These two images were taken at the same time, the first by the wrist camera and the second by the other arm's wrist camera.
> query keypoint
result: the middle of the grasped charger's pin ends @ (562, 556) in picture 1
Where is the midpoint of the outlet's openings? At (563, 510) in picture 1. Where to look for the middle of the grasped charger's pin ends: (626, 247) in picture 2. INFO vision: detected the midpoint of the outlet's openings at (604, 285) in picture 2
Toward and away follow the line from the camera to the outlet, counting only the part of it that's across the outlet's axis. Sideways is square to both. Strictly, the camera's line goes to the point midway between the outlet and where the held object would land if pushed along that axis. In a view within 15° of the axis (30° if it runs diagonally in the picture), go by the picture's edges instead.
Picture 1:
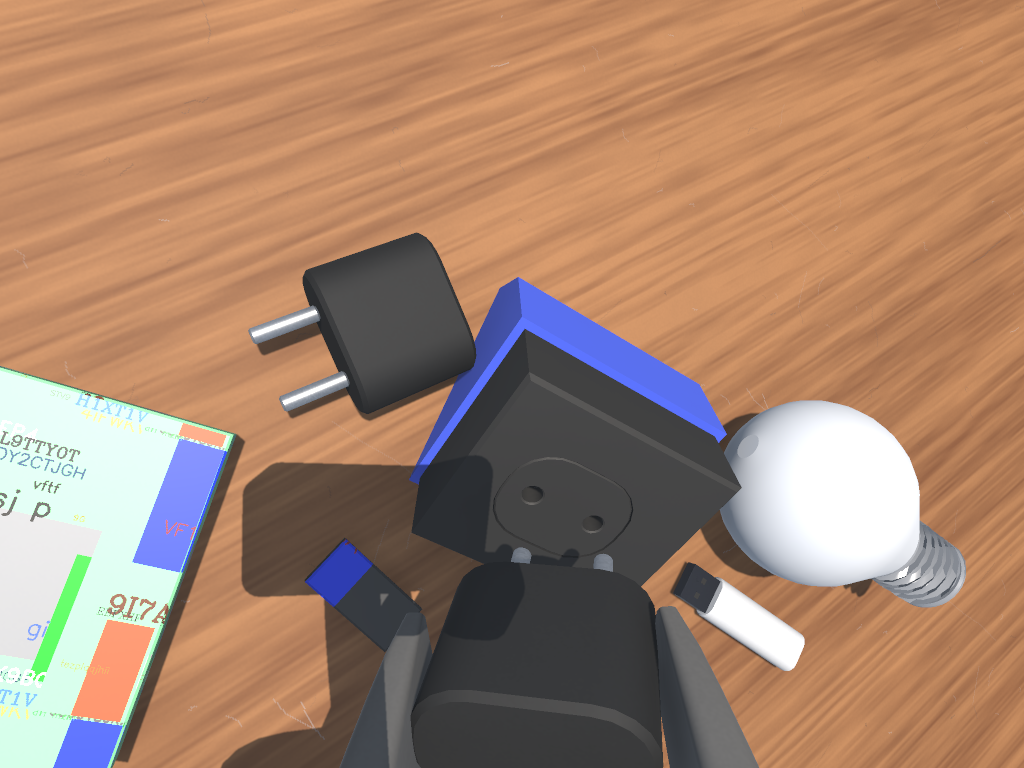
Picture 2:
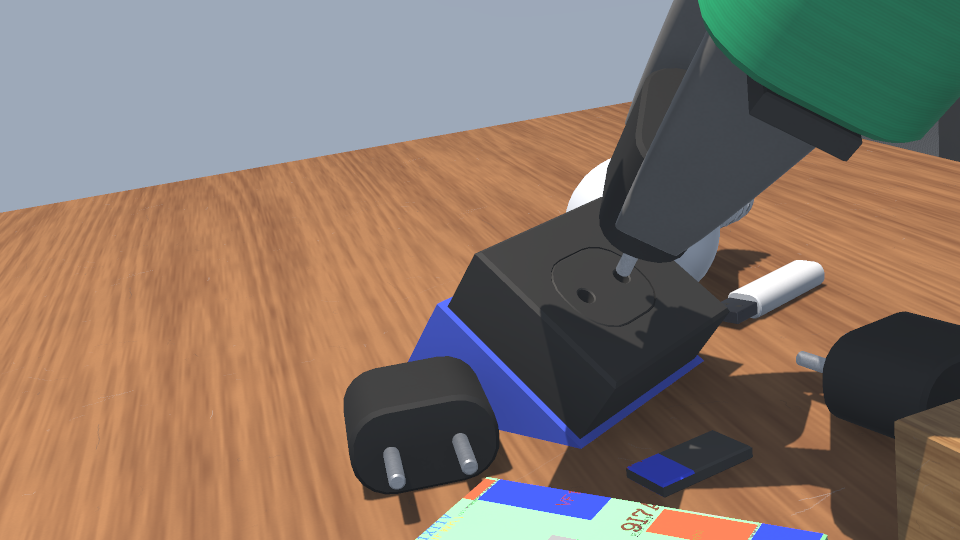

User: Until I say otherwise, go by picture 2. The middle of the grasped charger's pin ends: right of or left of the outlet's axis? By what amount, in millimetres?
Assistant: Left, 0.6 mm

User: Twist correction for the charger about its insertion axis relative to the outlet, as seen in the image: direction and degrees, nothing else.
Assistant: clockwise 35°

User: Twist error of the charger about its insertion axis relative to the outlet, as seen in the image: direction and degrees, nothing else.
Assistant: counterclockwise 35°

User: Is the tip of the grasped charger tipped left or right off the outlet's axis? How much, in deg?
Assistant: Right, 4°

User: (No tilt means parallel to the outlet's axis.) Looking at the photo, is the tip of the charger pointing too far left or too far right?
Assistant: It's pointing too far right.

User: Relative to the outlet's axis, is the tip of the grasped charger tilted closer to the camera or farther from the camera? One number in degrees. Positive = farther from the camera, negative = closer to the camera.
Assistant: 13

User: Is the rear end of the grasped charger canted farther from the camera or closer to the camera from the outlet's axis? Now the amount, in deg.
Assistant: Closer, 13°

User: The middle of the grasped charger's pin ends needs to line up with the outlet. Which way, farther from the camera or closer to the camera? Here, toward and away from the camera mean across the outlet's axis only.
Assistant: Farther

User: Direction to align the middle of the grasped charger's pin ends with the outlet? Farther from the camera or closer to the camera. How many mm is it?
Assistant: Farther, 2.1 mm
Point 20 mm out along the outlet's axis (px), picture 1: (571, 568)
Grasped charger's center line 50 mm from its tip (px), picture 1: (532, 751)
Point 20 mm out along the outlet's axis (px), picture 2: (634, 238)
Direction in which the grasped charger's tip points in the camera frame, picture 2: [-0.21, 0.60, 0.77]
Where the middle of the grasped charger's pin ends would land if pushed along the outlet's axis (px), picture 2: (600, 287)
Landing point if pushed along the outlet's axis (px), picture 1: (556, 507)

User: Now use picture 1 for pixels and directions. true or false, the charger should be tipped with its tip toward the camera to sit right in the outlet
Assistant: true

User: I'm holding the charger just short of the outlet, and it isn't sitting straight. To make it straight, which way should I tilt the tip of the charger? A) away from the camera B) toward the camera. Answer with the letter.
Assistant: B
